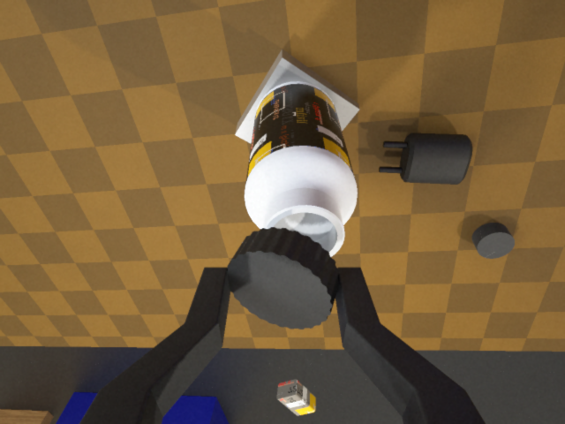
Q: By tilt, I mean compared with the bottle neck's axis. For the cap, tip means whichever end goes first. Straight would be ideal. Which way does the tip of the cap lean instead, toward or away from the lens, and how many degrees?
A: Away from the lens, 2°
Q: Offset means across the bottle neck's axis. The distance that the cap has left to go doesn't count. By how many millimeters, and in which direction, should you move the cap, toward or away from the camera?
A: 2.2 mm away from the camera
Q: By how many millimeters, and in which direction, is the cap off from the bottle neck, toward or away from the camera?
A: 2.2 mm toward the camera
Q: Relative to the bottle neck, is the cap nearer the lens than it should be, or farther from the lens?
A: Nearer
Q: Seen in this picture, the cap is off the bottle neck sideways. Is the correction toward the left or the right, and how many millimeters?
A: Toward the right, 6.5 mm
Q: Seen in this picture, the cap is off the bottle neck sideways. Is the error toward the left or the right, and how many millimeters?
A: Toward the left, 6.5 mm
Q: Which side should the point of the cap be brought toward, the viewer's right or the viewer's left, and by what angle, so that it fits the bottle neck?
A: The viewer's left, 19°
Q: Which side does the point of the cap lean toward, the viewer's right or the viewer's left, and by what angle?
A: The viewer's right, 19°
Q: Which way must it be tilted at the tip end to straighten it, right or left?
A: left
